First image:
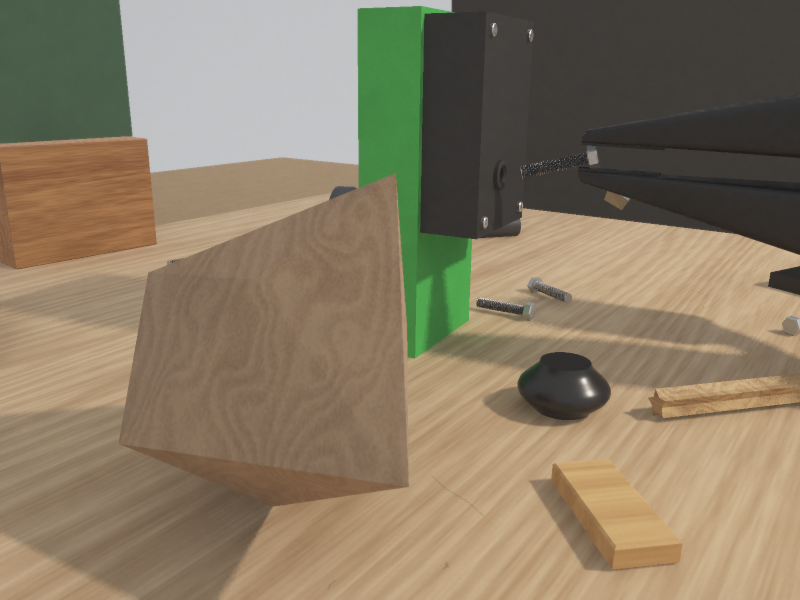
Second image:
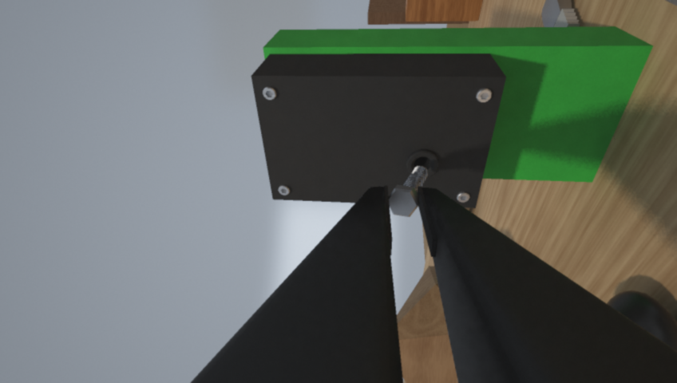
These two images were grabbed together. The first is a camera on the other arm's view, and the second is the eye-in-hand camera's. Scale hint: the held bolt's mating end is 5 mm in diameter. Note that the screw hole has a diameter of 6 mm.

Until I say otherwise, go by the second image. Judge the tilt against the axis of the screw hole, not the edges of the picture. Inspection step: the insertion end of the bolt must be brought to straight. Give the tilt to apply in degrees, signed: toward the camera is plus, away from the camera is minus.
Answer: 18°

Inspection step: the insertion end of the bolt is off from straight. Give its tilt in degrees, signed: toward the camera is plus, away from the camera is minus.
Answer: -18°

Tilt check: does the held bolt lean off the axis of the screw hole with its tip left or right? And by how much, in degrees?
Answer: 12° right

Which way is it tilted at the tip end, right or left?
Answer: right

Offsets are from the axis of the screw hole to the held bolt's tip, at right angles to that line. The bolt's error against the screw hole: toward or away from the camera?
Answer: Toward

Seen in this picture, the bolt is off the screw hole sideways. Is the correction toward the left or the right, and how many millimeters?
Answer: Toward the right, 1.0 mm
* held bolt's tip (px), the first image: (521, 172)
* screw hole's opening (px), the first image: (503, 175)
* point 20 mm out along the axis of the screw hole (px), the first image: (554, 179)
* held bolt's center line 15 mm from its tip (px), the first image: (561, 163)
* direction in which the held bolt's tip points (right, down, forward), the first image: [-0.95, 0.17, 0.28]
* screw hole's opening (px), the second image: (422, 165)
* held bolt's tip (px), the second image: (420, 172)
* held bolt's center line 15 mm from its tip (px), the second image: (411, 187)
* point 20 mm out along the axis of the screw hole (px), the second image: (427, 200)
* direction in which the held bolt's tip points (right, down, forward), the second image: [0.37, -0.33, 0.87]
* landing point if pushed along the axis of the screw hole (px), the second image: (419, 162)
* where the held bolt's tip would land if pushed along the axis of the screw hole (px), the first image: (504, 171)

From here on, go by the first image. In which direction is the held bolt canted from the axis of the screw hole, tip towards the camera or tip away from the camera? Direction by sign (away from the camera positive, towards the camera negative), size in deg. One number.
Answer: -13
